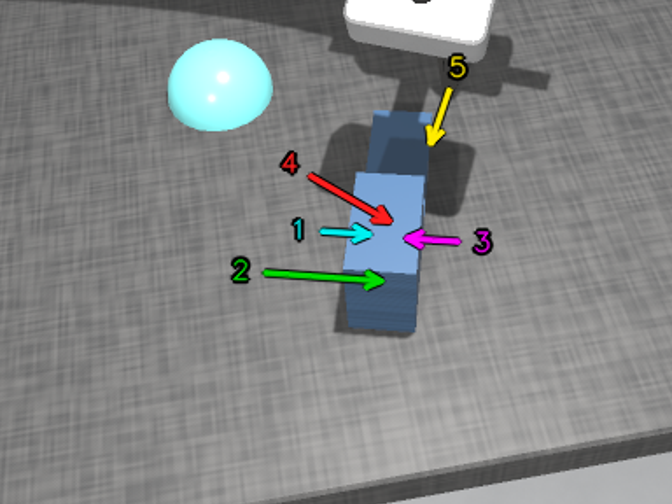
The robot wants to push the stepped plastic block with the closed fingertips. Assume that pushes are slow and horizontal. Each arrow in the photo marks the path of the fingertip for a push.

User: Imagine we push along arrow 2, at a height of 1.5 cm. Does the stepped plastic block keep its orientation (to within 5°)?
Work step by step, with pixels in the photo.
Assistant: The push goes from [265, 272] to [381, 280].
In the photo, it goes mostly right.
The center of mass is at [389, 229]. Projected to the push's height, it's at [389, 238].
The push's line passes below the center of mass.
Pushing right, below the center of mass, turns it counterclockwise.
Answer: No
